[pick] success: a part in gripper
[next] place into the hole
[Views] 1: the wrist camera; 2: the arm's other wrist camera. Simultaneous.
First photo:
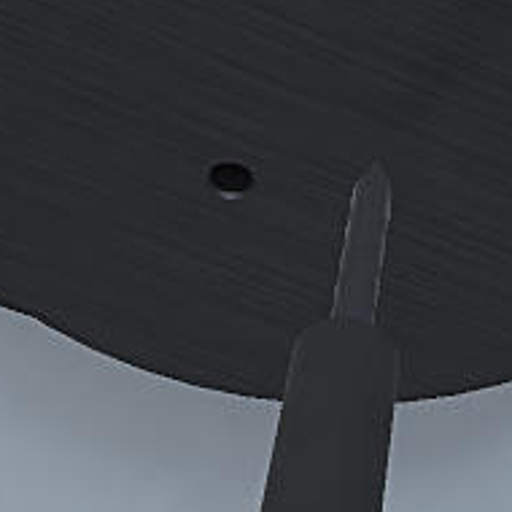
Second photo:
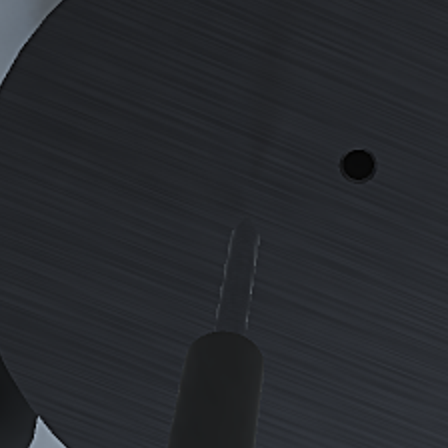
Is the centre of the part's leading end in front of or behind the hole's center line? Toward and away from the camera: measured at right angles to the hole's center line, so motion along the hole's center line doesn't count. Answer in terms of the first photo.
In front

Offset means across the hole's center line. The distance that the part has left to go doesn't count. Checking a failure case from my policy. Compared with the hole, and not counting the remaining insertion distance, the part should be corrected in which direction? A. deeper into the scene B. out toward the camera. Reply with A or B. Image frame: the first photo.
A

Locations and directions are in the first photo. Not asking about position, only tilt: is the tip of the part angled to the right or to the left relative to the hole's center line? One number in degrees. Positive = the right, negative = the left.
+2

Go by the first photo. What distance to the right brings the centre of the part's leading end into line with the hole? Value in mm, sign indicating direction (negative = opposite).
-16.8

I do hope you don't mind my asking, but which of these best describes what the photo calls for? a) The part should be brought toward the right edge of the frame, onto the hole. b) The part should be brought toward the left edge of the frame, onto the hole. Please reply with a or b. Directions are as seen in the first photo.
b

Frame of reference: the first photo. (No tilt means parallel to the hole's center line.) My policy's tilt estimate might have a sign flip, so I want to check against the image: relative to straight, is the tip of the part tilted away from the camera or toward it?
The tip is tilted away from the camera.

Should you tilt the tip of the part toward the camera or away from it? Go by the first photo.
toward

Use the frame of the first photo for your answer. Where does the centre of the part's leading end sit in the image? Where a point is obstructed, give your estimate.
(377, 163)

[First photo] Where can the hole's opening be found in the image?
(230, 181)

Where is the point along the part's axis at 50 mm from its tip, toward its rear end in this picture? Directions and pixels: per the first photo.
(337, 414)

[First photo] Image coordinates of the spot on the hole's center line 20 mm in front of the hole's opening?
(209, 299)

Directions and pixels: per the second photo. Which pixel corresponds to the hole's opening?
(358, 165)

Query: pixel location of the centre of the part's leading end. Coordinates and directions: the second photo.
(248, 217)

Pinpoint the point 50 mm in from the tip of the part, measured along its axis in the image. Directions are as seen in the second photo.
(218, 403)

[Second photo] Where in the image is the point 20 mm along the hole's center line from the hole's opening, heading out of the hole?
(352, 197)

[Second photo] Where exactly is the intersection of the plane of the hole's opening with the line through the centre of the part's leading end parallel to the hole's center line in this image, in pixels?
(250, 212)

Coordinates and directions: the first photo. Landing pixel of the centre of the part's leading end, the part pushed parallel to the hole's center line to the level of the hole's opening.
(379, 146)

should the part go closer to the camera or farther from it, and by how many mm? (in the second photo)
closer to the camera, 12.7 mm
